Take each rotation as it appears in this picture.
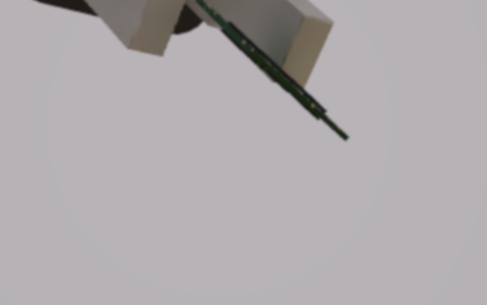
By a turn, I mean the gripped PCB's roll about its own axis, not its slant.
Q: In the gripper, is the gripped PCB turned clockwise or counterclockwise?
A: clockwise

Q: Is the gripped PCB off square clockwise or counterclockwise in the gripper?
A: clockwise

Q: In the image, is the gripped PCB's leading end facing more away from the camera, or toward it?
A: toward
